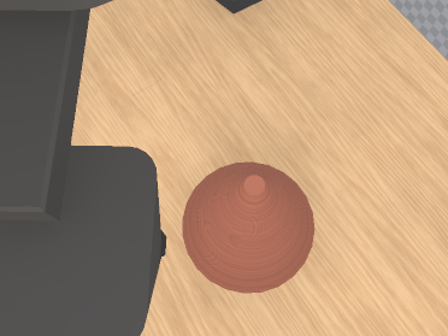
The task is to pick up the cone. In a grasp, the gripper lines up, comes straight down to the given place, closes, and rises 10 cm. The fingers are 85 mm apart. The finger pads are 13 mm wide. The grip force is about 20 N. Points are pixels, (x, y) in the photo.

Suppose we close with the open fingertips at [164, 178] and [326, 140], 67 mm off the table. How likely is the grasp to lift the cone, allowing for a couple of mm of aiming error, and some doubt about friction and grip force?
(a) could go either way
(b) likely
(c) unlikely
c
